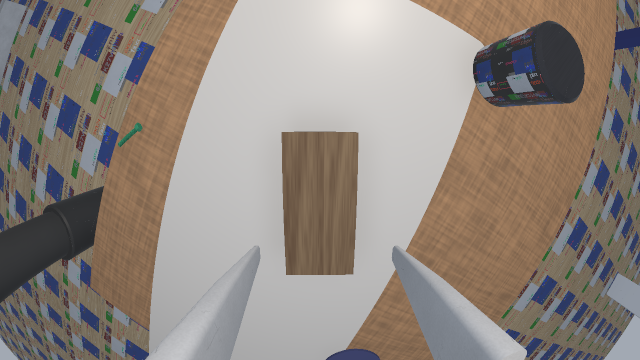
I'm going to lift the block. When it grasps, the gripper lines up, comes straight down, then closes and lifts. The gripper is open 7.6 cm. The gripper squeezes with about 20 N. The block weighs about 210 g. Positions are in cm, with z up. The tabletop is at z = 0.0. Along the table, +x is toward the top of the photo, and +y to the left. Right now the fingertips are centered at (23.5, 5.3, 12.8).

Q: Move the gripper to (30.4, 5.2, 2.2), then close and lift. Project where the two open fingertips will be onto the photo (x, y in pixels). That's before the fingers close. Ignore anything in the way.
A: (281, 129) and (365, 130)

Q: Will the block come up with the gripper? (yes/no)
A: yes

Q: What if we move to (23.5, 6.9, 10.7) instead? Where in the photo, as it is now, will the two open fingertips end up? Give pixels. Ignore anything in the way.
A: (242, 237) and (359, 239)

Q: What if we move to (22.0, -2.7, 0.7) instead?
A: (362, 212) and (430, 211)

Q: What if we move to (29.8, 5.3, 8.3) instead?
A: (268, 137) and (379, 139)

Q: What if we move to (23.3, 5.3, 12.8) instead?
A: (260, 255) and (391, 255)
